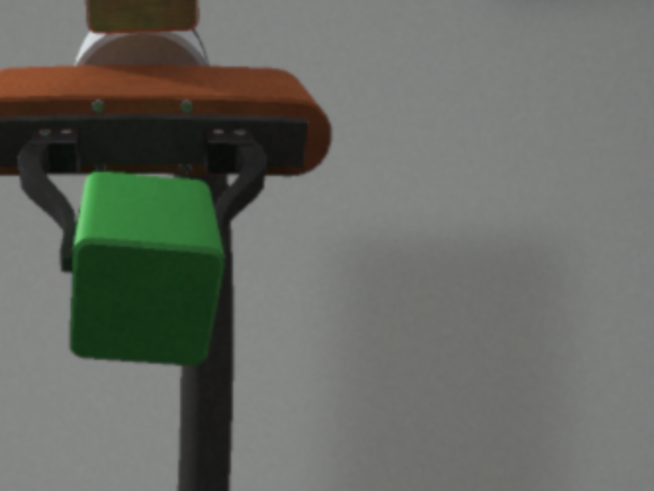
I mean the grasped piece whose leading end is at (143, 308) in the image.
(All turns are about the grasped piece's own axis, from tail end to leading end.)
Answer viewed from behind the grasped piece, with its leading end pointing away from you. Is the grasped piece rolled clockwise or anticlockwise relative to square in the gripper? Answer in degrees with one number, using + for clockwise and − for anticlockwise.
-5.4
